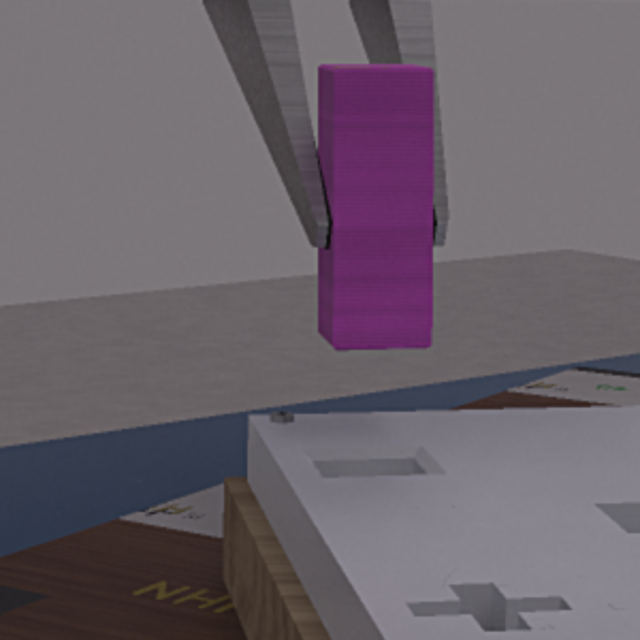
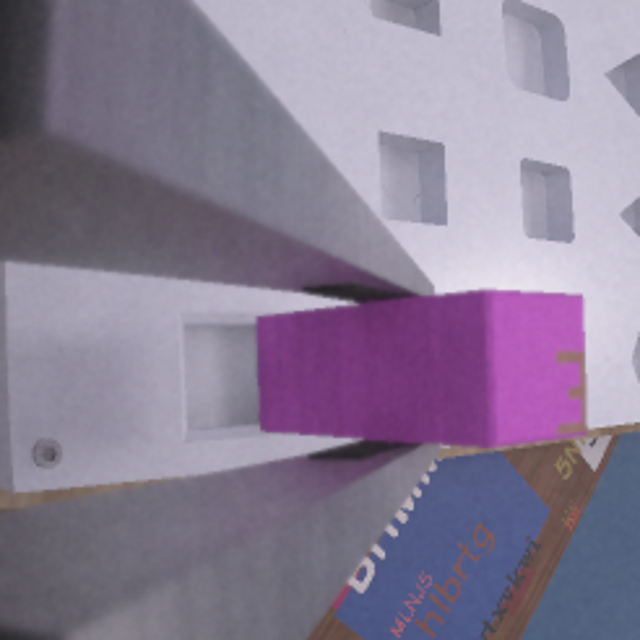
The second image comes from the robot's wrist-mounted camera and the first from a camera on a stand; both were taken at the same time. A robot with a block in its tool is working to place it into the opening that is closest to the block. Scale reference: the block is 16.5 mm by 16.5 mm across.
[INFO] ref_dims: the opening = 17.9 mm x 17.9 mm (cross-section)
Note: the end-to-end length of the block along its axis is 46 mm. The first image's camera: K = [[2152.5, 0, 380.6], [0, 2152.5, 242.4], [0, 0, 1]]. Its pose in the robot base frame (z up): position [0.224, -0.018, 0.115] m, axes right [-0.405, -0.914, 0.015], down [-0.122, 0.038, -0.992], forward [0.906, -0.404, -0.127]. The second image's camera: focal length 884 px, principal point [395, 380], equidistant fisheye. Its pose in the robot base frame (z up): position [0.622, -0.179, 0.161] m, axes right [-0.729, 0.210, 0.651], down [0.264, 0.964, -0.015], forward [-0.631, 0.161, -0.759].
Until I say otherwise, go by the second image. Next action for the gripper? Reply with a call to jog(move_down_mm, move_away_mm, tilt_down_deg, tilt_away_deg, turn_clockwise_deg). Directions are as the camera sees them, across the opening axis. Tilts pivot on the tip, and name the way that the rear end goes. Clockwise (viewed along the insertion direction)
jog(0.0, 0.5, 0, 0, 0)
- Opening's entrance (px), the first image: [372, 461]
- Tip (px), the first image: [373, 341]
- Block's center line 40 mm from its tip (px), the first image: [374, 103]
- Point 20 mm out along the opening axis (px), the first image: [374, 344]
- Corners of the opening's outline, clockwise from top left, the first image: [311, 450], [413, 448], [435, 471], [328, 475]
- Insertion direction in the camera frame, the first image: [-0.01, 0.99, 0.13]
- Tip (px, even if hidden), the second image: [303, 372]
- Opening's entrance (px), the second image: [236, 375]
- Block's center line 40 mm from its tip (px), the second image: [501, 367]
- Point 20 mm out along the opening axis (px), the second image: [304, 372]
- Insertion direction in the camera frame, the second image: [-0.65, 0.02, 0.76]
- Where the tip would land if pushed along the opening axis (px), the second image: [234, 375]
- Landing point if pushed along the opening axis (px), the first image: [372, 460]
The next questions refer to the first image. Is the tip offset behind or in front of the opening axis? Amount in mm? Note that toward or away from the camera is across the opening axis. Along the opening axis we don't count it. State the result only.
Behind, 0.4 mm
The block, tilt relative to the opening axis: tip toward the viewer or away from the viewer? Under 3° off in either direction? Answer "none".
none
